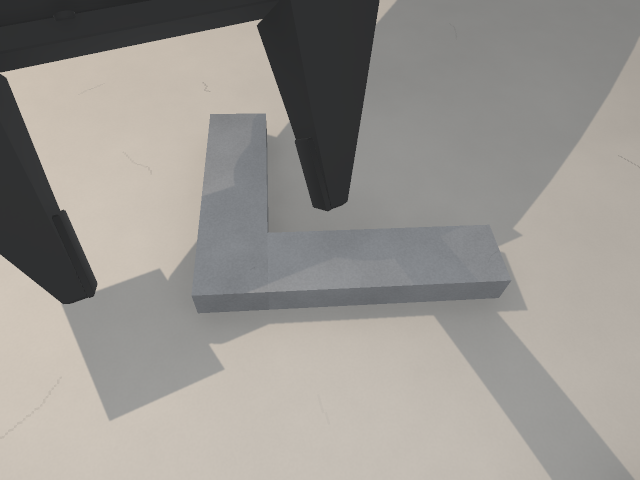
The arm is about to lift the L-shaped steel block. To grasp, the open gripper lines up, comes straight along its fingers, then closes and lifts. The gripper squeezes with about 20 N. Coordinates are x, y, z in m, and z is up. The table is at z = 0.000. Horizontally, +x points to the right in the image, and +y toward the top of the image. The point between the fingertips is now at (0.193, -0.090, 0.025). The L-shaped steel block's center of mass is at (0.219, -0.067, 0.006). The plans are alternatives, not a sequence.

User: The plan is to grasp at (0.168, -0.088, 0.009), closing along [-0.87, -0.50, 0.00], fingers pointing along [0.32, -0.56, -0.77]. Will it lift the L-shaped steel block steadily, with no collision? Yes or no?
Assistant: No

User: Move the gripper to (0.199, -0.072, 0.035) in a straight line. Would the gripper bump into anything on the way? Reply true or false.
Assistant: false
